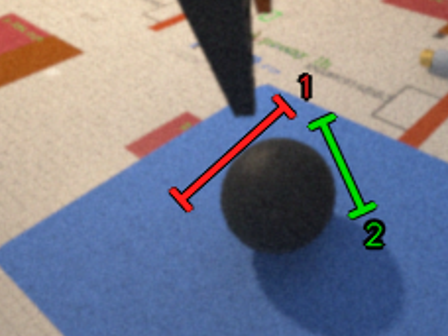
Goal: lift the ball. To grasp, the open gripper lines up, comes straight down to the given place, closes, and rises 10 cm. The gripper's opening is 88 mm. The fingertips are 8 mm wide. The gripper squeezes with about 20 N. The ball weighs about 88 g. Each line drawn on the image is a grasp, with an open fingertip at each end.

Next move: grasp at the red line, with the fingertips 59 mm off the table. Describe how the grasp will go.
The fingers miss it, and close on air.
